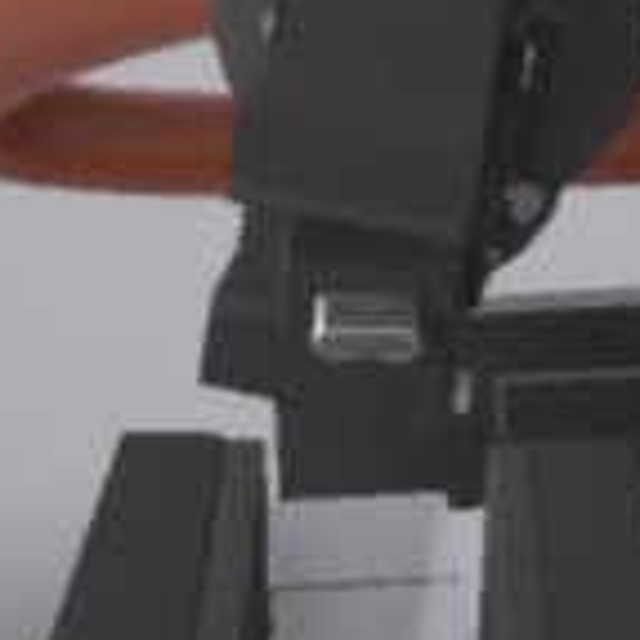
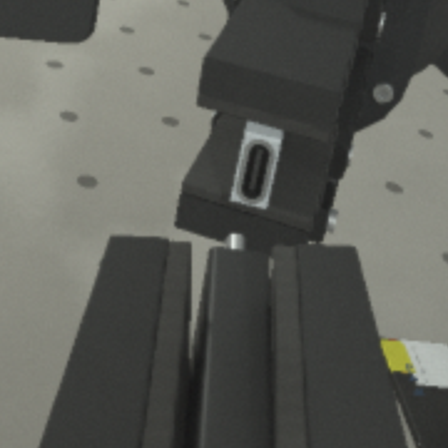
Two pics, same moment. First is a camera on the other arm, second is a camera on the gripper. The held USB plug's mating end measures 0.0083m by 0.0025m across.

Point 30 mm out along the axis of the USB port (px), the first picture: (328, 289)
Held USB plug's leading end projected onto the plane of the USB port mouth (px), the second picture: (248, 185)
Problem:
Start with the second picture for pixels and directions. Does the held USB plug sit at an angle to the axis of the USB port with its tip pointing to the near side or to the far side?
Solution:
Near side
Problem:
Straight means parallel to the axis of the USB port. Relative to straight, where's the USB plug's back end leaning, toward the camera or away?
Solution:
It's leaning away from the camera.
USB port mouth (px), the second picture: (255, 171)
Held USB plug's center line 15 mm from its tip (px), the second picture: (228, 351)
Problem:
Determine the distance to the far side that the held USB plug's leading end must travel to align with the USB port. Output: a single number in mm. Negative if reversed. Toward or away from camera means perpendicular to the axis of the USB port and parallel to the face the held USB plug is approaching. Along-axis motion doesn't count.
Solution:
-2
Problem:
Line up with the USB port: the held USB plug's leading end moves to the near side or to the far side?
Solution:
Near side
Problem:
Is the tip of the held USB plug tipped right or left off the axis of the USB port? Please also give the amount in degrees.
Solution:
Left, 6.7°
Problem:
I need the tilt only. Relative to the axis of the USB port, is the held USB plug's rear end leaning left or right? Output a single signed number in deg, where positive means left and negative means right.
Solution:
-6.7
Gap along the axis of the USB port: 20 mm
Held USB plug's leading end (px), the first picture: (366, 345)
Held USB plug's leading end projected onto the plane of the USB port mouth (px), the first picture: (392, 519)
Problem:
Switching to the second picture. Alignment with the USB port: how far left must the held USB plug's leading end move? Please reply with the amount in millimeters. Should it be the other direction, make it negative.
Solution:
-1
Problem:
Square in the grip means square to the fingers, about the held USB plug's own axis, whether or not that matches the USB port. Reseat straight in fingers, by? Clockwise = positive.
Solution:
-7.1°
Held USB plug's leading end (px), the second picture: (232, 260)
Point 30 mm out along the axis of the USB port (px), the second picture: (231, 289)
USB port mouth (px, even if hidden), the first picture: (356, 529)
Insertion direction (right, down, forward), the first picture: [0.09, 0.31, -0.95]
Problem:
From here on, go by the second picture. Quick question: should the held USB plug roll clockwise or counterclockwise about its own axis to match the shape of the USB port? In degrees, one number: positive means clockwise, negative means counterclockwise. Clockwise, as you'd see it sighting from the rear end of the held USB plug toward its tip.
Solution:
1.8
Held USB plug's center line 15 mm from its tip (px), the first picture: (369, 267)
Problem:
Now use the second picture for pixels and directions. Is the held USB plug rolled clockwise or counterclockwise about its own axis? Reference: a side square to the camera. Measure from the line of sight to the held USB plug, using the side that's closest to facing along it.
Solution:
Clockwise
